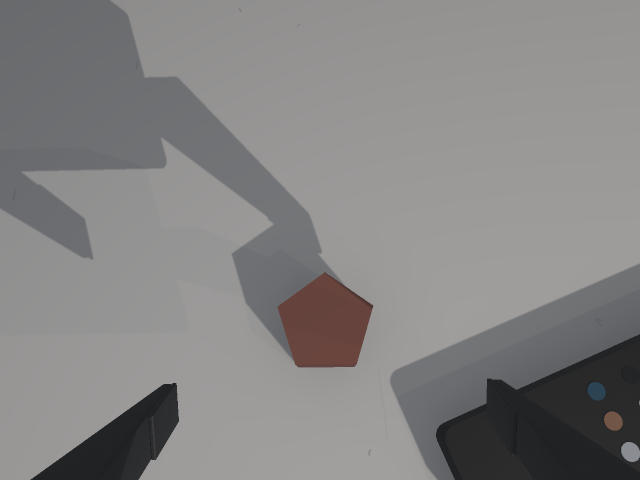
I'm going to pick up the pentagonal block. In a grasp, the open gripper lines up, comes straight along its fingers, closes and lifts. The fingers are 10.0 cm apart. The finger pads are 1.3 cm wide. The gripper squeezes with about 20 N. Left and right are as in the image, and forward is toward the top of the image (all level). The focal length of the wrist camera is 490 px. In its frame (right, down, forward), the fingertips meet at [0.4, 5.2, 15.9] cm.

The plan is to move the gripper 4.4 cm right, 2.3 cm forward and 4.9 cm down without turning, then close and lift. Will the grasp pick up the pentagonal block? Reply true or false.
false

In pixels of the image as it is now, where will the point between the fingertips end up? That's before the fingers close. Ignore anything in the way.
[432, 343]

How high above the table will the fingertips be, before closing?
0.7 cm

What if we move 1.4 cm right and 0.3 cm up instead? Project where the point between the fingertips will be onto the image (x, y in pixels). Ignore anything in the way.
[375, 400]

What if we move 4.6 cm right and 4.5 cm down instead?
[442, 398]
